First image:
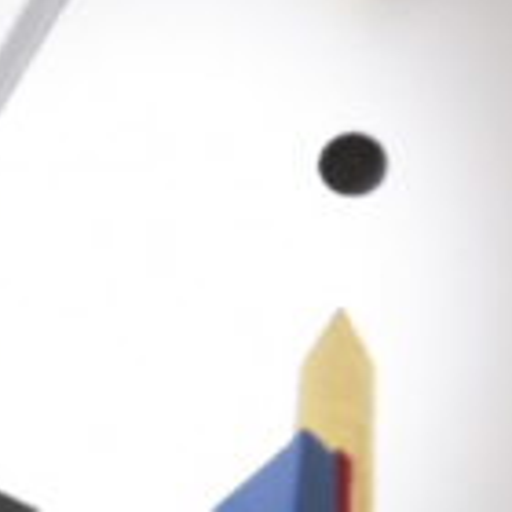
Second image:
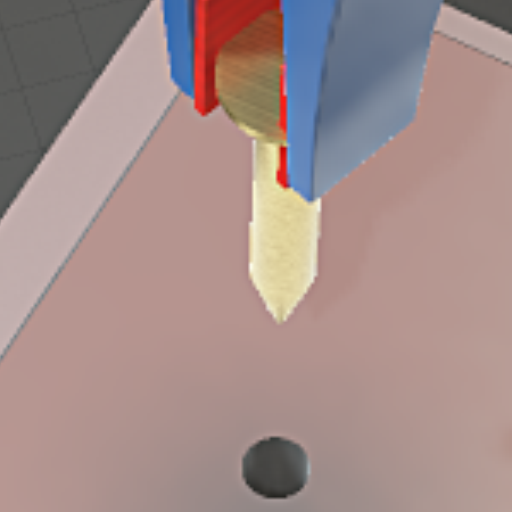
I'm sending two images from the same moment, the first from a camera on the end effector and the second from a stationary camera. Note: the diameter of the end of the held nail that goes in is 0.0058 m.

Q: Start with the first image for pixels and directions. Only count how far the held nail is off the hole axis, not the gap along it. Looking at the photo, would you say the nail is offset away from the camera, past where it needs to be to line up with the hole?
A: No
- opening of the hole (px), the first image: (352, 165)
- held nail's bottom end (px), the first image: (340, 307)
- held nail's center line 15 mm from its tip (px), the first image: (333, 430)
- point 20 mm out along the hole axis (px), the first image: (344, 280)
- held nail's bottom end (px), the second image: (280, 318)
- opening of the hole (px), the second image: (275, 468)
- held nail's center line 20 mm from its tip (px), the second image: (286, 202)
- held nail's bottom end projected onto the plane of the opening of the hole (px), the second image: (274, 459)
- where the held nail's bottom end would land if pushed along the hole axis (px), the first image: (351, 155)
